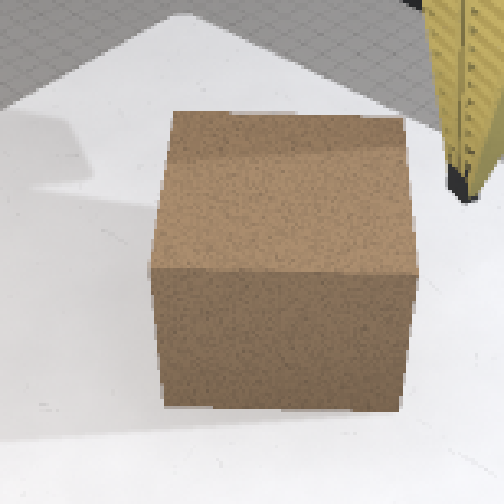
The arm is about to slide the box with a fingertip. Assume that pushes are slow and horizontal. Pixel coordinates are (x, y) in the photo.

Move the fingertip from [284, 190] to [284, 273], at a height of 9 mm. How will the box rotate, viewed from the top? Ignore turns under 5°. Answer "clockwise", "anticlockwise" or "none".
none
